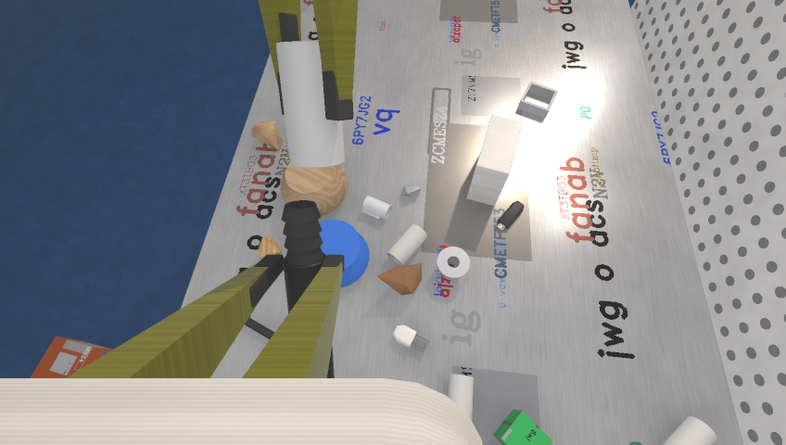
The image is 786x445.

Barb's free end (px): [300, 204]
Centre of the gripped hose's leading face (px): [317, 161]
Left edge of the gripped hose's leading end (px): [290, 163]
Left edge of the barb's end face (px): [284, 205]
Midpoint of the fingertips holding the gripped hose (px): [315, 116]
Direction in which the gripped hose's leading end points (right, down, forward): [0.01, 0.93, 0.37]
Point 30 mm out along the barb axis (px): [294, 133]
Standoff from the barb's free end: 18.7 mm
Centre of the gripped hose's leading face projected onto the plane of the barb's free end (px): [320, 204]

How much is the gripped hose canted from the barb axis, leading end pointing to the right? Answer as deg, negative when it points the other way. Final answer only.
+1

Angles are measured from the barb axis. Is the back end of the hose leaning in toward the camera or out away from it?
toward

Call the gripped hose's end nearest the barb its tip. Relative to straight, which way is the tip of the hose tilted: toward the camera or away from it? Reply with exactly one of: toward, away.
away
